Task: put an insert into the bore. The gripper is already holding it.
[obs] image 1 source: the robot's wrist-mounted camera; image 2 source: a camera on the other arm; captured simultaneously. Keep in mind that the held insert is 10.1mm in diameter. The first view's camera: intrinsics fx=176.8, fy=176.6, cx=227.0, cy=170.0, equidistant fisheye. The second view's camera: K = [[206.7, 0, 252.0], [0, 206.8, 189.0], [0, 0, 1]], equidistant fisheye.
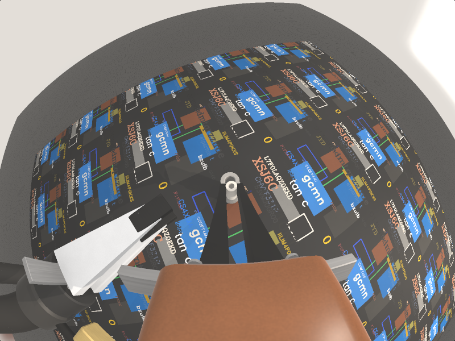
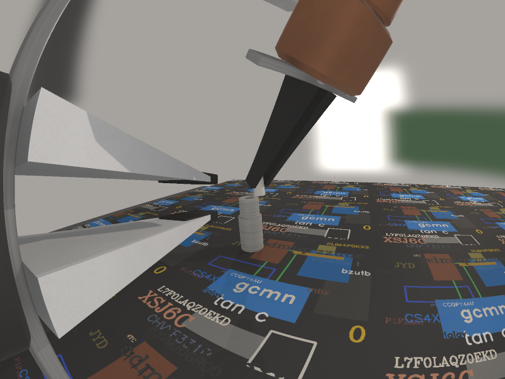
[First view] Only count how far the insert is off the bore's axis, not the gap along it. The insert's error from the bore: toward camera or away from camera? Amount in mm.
Toward camera, 16.6 mm.

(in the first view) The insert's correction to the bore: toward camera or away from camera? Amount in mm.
Away from camera, 16.6 mm.

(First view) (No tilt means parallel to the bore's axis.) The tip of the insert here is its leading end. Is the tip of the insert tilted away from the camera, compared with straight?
No

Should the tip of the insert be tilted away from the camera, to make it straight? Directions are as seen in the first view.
Yes
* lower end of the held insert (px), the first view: (231, 195)
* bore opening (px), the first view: (229, 180)
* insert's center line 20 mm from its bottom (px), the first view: (231, 186)
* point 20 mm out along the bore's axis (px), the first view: (229, 173)
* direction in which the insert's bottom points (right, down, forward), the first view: [0.03, 0.50, 0.87]
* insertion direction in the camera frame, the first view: [0.05, 0.40, 0.92]
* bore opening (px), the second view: (248, 197)
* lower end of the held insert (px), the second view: (259, 195)
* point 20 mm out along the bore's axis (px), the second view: (247, 177)
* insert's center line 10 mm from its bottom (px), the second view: (258, 184)
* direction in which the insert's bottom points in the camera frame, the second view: [0.12, 0.99, 0.09]
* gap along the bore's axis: 4.4 mm
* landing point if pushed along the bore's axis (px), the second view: (260, 199)
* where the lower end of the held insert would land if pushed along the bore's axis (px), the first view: (231, 196)

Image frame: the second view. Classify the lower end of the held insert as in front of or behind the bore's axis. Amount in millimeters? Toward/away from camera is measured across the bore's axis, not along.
in front, 12.6 mm
